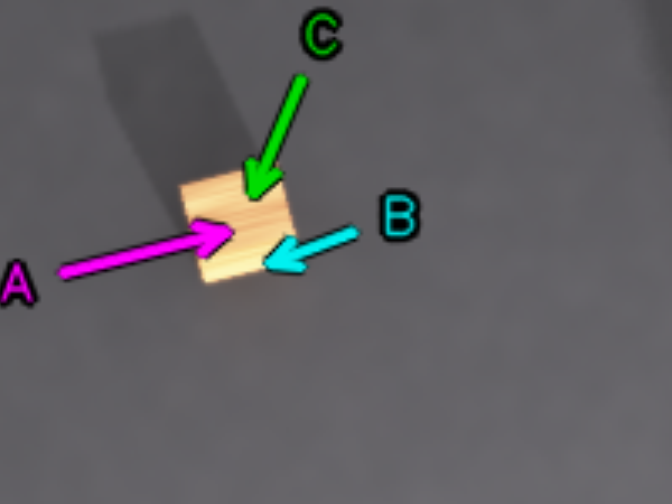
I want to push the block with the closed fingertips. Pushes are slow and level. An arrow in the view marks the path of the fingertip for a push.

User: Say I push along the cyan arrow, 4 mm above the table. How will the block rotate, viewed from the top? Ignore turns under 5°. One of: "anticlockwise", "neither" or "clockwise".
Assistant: clockwise
